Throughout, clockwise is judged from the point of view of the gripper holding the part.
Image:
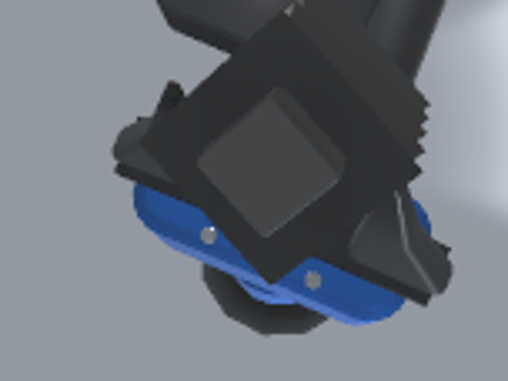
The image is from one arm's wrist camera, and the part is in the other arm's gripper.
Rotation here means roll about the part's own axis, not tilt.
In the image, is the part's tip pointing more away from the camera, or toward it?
toward
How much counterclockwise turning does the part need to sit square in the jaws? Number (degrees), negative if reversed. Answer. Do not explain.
-28
